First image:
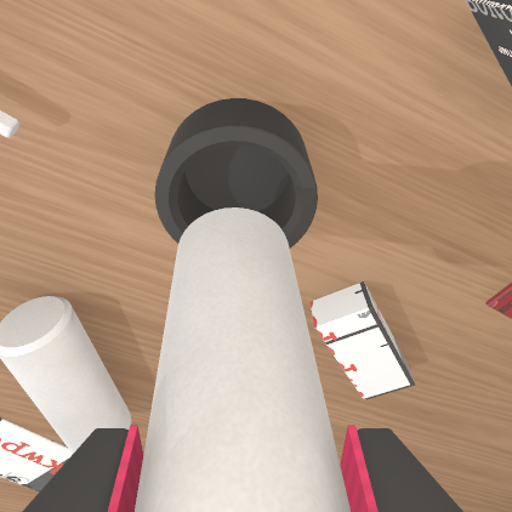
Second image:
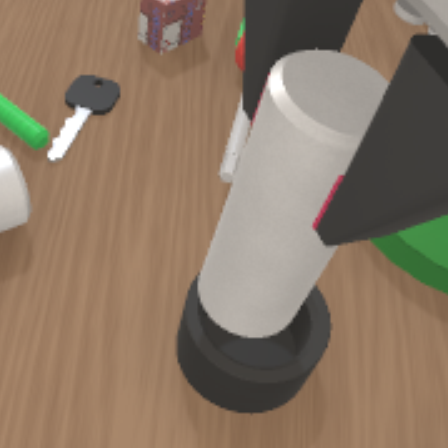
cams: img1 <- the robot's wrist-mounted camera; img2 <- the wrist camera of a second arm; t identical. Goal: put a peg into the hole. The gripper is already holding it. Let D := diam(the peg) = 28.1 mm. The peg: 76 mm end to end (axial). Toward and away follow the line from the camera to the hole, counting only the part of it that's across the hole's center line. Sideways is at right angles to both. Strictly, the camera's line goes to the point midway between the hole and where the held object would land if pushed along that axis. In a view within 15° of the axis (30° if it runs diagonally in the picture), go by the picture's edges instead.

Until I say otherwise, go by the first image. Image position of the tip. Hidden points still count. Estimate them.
(233, 251)
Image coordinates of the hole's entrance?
(236, 204)
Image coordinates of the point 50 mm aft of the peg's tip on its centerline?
(240, 448)
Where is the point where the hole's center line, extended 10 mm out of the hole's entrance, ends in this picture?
(235, 225)
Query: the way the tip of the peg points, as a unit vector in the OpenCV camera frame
[-0.04, -0.52, 0.85]
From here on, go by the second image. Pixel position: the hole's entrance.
(259, 313)
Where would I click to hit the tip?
(246, 295)
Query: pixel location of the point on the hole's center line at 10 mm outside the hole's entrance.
(267, 295)
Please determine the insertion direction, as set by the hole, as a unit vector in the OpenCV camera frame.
[-0.03, 0.52, 0.85]
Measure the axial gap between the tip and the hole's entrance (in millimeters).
11.9 mm
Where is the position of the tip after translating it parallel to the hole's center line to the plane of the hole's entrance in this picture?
(238, 317)
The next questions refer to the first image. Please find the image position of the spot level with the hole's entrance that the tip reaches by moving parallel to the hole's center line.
(234, 224)
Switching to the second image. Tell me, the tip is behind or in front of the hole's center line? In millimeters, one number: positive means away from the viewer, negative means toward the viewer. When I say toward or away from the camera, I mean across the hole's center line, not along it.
-4.1
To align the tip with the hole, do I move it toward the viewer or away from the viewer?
away
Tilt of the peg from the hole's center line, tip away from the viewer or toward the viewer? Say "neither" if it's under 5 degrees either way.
neither
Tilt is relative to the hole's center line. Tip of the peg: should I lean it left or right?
Right.
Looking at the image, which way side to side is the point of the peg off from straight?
Left
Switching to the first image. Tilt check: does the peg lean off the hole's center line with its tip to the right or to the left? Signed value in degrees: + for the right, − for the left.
-3
